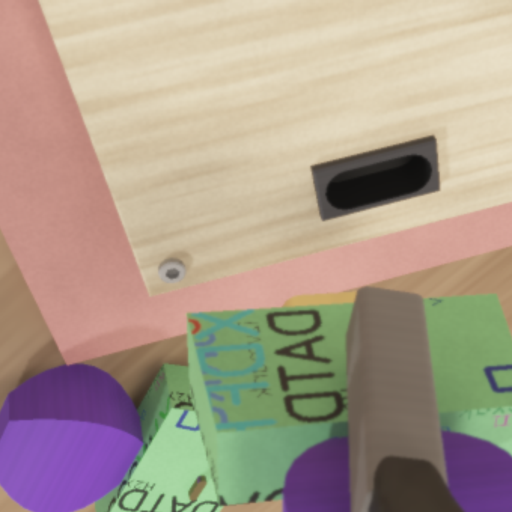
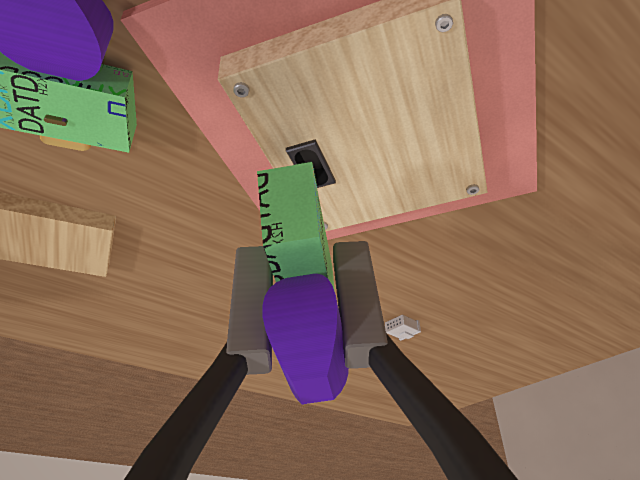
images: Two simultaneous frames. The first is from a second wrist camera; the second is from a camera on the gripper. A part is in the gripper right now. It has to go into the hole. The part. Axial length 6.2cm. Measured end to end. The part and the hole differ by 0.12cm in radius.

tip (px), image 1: x=333, y=307
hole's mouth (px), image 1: x=379, y=182
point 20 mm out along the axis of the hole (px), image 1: x=411, y=250
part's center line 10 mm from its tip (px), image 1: x=345, y=347
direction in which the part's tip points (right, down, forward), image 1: [-0.23, -0.64, 0.74]
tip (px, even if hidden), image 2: x=297, y=202
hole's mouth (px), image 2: x=311, y=168
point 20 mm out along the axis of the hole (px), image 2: x=312, y=210
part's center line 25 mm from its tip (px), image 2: x=302, y=266
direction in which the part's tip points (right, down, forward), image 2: [-0.09, -0.76, 0.64]
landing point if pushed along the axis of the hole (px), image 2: x=296, y=139
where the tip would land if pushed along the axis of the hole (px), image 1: x=295, y=202
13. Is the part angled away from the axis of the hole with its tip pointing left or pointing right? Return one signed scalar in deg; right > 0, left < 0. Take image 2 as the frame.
-4
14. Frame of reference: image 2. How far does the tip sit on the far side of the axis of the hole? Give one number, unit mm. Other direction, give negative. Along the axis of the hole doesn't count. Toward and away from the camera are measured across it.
-14.7
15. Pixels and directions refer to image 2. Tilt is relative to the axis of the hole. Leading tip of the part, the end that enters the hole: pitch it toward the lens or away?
Toward the lens
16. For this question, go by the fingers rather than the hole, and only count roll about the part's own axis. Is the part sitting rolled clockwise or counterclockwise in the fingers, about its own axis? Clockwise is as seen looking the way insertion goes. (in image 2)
counterclockwise
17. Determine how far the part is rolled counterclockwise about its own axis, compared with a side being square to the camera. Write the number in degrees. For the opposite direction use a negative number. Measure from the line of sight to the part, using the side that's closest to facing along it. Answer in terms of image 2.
6
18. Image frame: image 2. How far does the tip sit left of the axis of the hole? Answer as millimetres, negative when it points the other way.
5.2
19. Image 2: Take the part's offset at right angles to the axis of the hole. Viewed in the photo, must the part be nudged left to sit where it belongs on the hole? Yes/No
No
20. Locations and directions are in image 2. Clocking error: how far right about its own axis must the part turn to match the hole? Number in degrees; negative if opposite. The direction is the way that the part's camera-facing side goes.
-12
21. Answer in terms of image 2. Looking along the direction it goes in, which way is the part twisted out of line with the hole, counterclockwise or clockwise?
It's twisted 12° clockwise out of line.
